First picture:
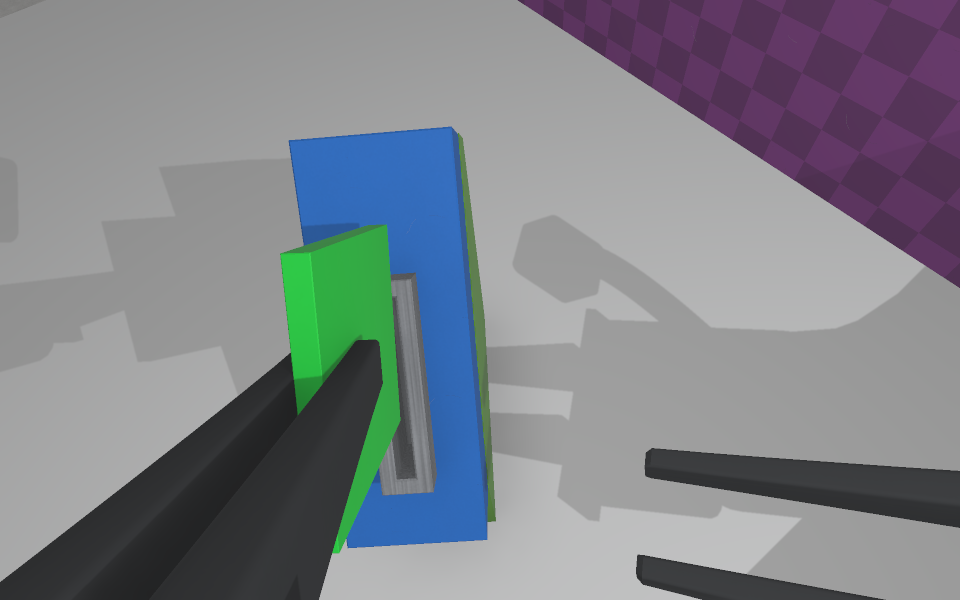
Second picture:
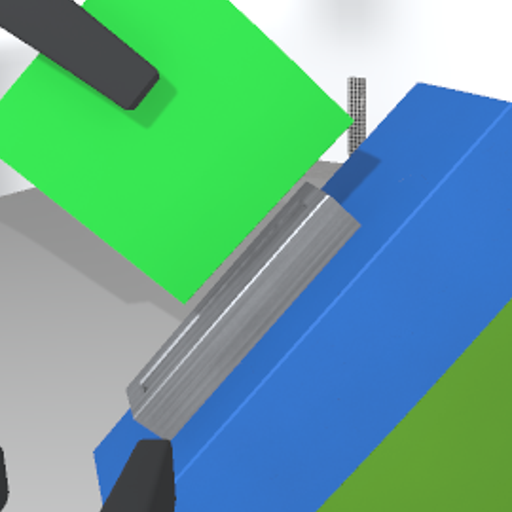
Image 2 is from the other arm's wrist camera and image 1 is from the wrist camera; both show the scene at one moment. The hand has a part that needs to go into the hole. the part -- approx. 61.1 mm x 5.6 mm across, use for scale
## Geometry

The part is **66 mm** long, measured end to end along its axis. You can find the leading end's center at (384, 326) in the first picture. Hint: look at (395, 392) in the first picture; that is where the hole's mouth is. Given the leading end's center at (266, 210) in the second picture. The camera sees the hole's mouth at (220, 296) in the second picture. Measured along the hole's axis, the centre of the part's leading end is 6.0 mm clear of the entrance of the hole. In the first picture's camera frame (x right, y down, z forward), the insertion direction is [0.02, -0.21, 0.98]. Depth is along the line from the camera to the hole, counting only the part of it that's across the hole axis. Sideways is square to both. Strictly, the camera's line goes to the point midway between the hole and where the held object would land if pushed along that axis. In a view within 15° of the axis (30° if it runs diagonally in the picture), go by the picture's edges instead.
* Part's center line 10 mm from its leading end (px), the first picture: (377, 334)
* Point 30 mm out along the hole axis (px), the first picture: (377, 433)
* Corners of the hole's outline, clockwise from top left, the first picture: (374, 299), (395, 297), (415, 479), (396, 480)
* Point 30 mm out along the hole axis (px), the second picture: (128, 224)
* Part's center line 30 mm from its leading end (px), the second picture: (175, 130)
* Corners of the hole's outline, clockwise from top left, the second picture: (298, 200), (306, 206), (143, 393), (140, 382)
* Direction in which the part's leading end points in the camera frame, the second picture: [0.71, 0.56, 0.44]
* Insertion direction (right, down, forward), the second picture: [0.71, 0.53, 0.47]
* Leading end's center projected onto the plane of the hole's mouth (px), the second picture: (283, 225)
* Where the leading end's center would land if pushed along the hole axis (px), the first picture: (388, 321)
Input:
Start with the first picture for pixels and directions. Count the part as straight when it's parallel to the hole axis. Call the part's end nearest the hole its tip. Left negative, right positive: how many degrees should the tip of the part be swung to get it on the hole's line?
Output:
-2°
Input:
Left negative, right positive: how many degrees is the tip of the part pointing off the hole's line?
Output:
2°
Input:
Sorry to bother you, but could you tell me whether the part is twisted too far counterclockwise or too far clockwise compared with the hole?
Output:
Clockwise
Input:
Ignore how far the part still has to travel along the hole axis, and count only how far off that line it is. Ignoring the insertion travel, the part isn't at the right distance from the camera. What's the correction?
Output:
Move it farther from the camera.
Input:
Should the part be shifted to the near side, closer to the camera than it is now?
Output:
No
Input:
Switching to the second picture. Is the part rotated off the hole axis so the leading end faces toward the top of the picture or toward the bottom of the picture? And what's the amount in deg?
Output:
Down, 1°
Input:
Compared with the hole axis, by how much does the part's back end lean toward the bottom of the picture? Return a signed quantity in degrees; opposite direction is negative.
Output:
-1
